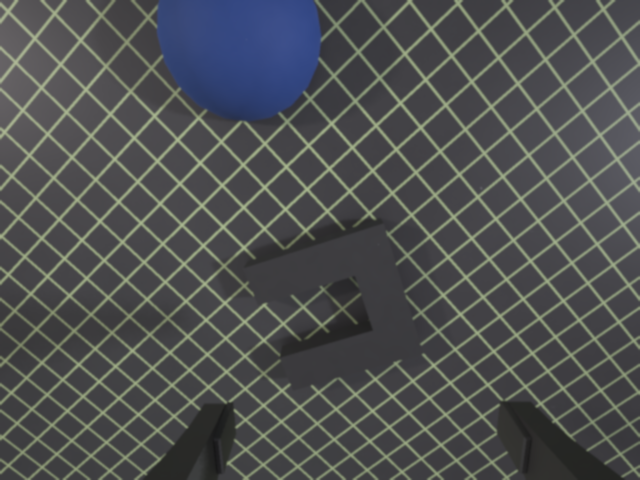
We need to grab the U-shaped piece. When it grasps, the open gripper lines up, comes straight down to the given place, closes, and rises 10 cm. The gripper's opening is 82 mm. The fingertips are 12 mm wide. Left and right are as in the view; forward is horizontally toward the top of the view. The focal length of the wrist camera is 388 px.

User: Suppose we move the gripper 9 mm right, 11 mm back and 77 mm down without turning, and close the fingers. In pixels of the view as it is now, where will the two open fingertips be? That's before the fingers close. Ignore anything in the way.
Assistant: (289, 331) and (449, 329)

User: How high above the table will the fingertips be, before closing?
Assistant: 8 mm

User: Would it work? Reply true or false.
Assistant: true
